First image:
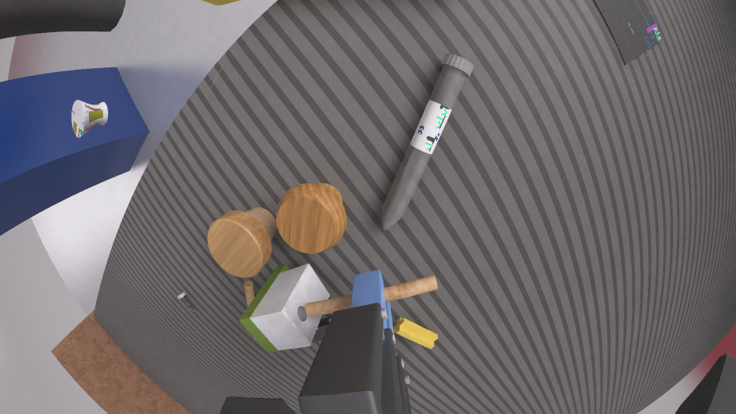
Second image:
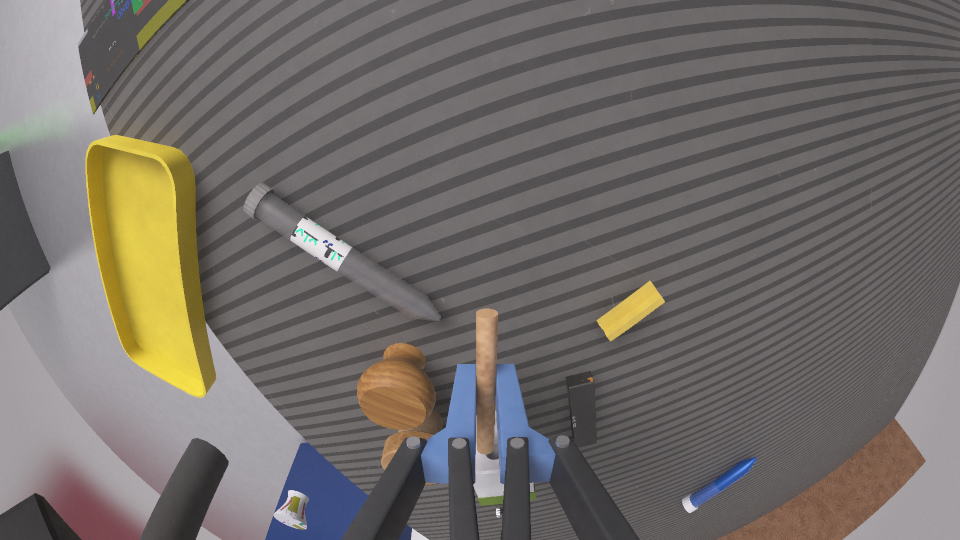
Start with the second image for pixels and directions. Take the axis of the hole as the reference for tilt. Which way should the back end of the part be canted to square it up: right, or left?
It should be canted left.
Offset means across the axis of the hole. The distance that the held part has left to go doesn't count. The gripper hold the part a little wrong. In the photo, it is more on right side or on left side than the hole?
Left side
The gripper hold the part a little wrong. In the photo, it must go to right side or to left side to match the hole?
Right side
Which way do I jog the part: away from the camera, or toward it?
away
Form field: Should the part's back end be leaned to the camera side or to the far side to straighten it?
The back end should be leaned 6° to the camera side.
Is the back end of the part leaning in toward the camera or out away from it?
away
